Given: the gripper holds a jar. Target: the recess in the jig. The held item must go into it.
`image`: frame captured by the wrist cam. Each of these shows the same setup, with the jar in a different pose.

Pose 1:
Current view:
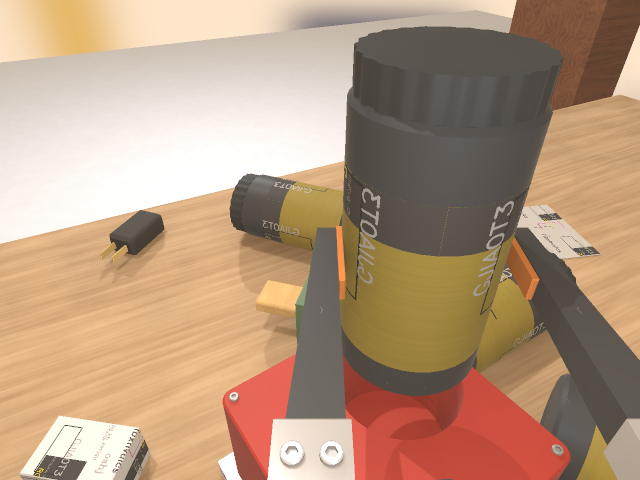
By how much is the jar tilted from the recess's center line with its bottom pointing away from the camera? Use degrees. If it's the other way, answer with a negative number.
0

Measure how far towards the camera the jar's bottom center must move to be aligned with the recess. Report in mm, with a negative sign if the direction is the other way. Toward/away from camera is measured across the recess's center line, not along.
0.0

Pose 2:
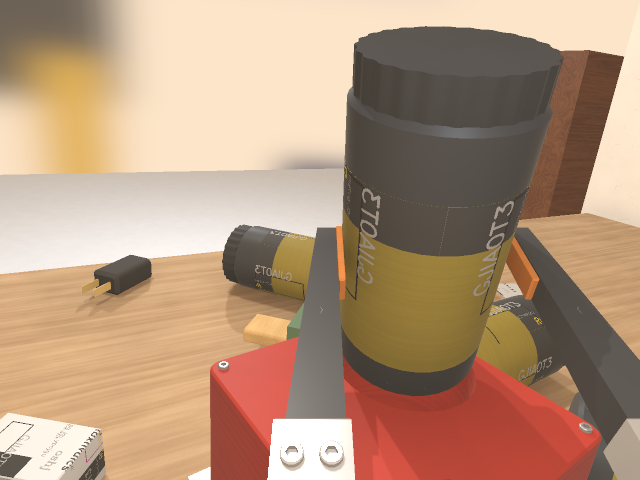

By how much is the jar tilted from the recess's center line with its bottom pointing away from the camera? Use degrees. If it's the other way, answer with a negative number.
18

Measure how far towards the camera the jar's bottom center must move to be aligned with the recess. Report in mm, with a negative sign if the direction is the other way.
3.9

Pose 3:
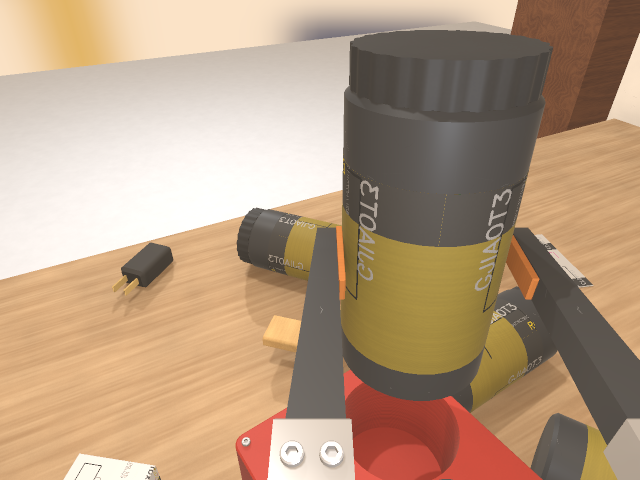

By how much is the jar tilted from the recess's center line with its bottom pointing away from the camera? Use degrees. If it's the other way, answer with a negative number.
-3

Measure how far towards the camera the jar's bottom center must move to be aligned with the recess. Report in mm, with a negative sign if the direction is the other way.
-2.0

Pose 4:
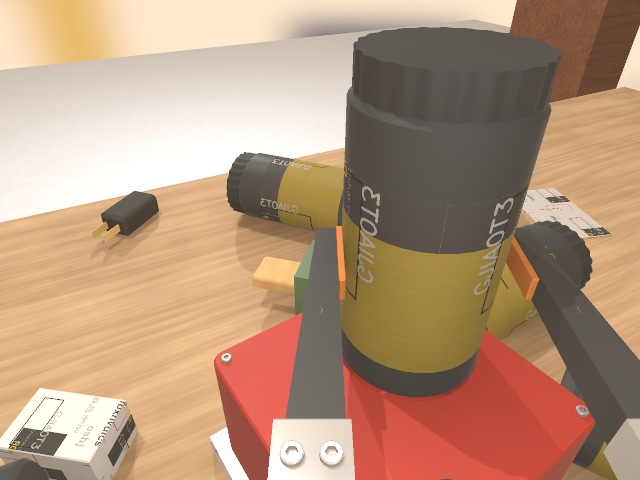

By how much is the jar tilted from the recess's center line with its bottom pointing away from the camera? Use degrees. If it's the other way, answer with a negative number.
0

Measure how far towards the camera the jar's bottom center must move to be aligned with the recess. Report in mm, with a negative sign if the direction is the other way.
-0.7

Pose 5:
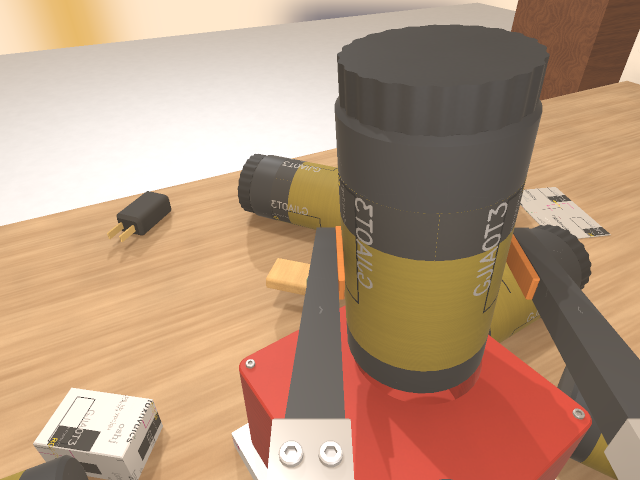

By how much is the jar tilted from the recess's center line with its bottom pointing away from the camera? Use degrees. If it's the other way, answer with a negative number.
3

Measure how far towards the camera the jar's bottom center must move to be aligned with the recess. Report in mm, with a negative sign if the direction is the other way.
-6.6

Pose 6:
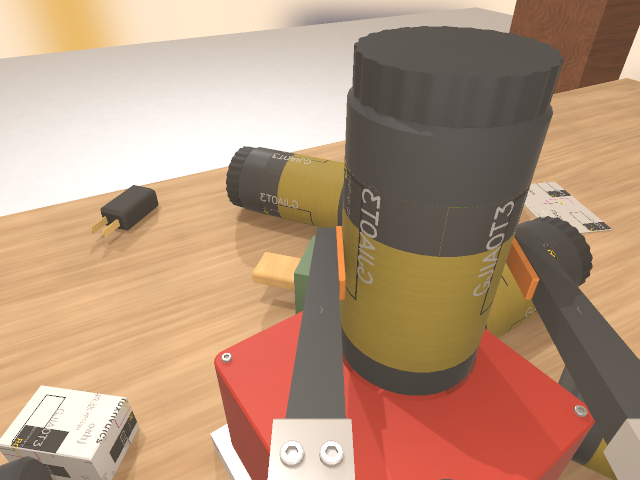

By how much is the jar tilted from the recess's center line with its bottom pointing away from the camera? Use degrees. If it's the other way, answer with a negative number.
0

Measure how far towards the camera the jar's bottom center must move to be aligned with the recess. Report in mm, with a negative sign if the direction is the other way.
0.1
